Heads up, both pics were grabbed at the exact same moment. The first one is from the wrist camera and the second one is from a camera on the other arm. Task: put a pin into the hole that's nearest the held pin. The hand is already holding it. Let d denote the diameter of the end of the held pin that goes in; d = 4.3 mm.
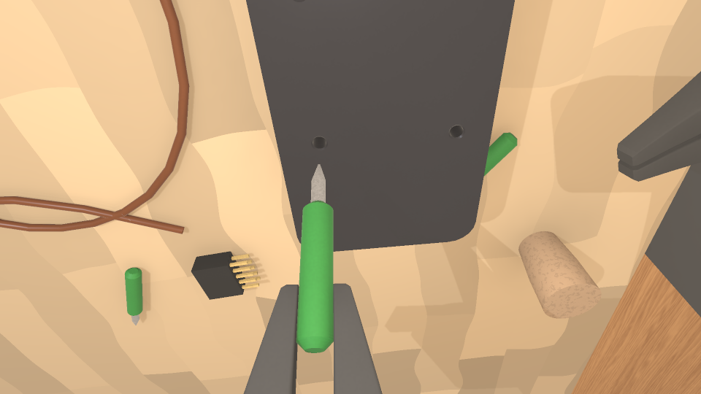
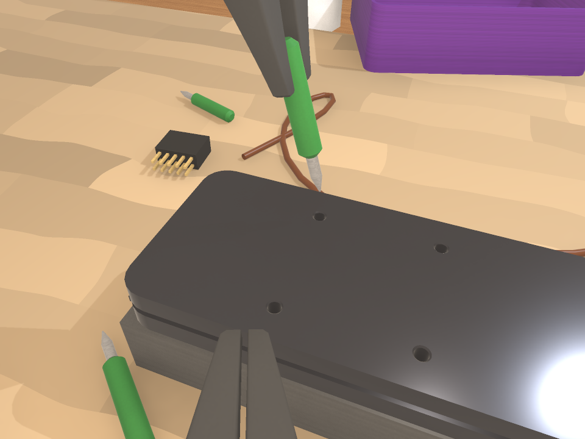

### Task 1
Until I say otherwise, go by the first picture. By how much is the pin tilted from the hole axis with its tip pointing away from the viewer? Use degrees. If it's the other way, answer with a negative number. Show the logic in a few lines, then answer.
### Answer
Tip at [319, 164]
50 mm back along its center line: [315, 326]
If it were straight, that would be at [314, 296]
The difference has a component of 38.5 px away from the viewer
At about 2.69 px/mm, that's 38.5 / 2.69 = 14.3 mm
Its rear end leans asin(14.3 / 50) = 17° that way, so its tip points toward the viewer
So: -17
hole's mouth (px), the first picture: [319, 143]
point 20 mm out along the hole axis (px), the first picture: [318, 178]
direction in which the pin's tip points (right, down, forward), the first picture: [-0.04, -0.81, 0.58]
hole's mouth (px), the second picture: [319, 215]
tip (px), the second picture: [320, 191]
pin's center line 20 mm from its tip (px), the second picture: [308, 143]
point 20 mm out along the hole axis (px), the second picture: [322, 174]
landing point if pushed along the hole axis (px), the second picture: [318, 215]
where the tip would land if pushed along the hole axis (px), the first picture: [319, 145]
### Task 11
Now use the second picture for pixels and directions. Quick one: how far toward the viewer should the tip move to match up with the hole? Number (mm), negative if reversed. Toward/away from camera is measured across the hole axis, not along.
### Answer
0.1
